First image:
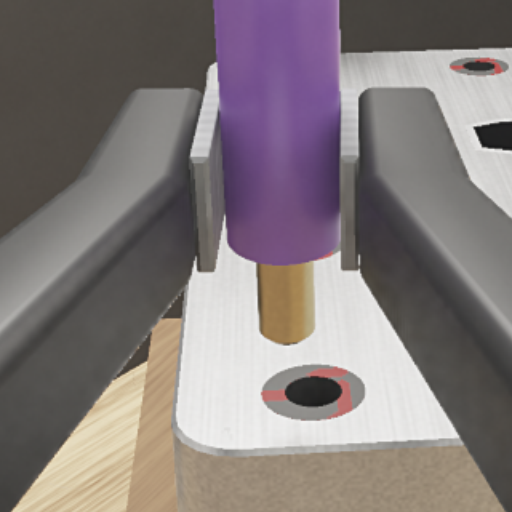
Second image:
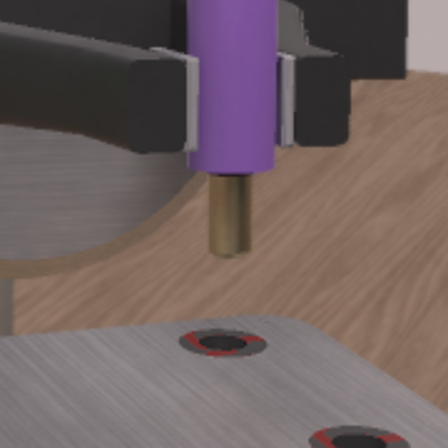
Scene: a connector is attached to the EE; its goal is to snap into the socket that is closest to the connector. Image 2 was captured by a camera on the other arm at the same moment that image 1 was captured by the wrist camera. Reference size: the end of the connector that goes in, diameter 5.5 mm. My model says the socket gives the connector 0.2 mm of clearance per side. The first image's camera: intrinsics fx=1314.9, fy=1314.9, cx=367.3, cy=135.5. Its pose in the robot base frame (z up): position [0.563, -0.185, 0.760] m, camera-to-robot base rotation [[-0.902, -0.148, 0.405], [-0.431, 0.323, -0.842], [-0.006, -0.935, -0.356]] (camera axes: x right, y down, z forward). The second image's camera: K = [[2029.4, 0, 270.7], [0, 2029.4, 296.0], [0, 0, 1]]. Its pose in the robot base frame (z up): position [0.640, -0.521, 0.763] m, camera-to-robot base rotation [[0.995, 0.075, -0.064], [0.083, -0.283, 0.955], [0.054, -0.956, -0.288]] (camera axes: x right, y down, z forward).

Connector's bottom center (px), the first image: [287, 334]
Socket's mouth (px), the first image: [313, 391]
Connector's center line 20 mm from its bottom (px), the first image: [281, 148]
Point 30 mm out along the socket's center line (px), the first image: [306, 117]
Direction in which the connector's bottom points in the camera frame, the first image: [0.00, 0.90, 0.44]
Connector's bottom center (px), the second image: [229, 255]
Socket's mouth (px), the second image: [222, 343]
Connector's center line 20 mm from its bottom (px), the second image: [231, 92]
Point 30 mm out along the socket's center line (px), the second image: [234, 99]
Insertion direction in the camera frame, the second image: [-0.05, 0.96, 0.29]
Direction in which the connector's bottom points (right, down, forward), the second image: [-0.02, 0.98, 0.21]
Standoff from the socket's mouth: 9.5 mm
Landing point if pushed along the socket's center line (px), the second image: [226, 329]
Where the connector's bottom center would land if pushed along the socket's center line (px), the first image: [290, 418]
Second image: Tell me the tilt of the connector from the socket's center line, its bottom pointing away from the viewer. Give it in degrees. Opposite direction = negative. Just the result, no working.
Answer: -5
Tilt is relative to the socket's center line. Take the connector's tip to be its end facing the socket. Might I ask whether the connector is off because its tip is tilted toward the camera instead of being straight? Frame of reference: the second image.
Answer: Yes
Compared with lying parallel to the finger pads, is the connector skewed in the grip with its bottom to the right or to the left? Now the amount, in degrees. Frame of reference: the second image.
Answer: 0 degrees
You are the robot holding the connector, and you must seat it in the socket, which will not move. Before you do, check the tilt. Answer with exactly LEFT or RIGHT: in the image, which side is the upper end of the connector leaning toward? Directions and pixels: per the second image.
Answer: LEFT
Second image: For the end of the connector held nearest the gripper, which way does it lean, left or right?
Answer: left
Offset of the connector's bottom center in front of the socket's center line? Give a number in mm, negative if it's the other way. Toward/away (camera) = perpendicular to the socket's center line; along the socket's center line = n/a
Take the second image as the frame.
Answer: -5.3
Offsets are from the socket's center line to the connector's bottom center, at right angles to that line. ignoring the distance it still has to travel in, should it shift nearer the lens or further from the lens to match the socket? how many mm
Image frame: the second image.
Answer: nearer the lens, 5.3 mm
